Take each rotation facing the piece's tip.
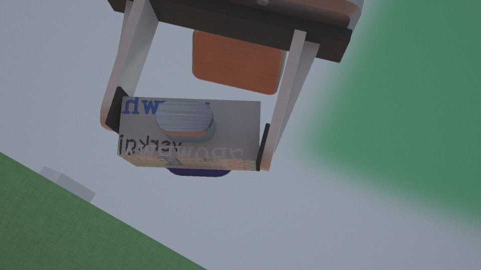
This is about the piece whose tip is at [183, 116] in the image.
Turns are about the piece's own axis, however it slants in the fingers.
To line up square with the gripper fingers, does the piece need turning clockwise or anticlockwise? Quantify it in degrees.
12.7° clockwise
